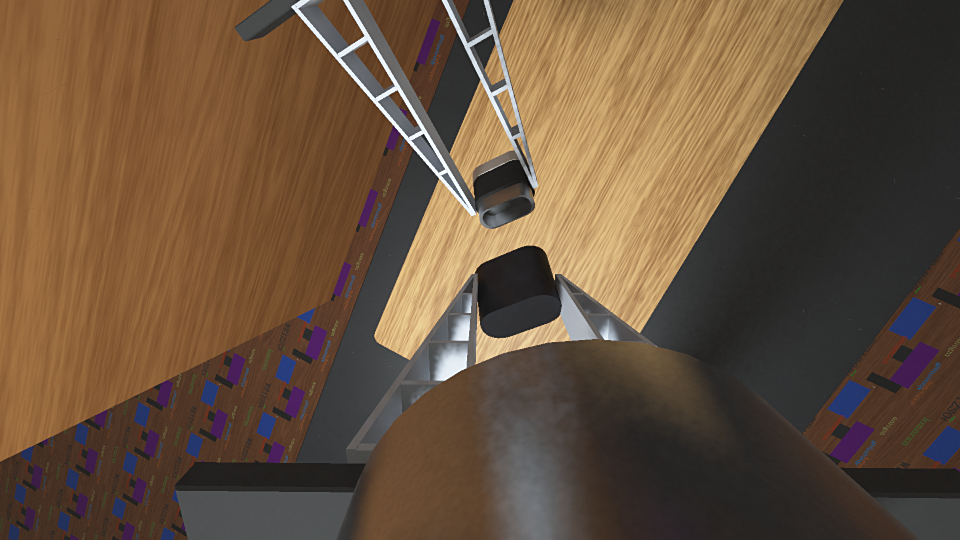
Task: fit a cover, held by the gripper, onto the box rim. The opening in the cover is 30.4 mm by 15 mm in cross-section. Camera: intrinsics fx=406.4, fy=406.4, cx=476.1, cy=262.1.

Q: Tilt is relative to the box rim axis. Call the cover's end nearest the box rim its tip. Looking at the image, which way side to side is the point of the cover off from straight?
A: Left
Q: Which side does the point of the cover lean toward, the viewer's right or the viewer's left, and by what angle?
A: The viewer's left, 2°
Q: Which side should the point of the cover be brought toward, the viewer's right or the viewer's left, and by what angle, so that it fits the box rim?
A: The viewer's right, 2°
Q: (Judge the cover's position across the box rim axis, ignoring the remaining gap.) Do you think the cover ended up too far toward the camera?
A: No
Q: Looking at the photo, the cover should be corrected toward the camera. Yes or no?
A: Yes
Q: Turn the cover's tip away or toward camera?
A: toward
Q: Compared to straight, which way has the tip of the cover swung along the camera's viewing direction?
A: Away from the camera
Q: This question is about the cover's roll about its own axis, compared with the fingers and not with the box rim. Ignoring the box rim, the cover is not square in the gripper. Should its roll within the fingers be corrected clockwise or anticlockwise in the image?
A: Clockwise
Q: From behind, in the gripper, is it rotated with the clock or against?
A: against
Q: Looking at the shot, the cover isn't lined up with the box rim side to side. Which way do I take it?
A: Right
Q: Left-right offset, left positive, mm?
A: 2.4 mm
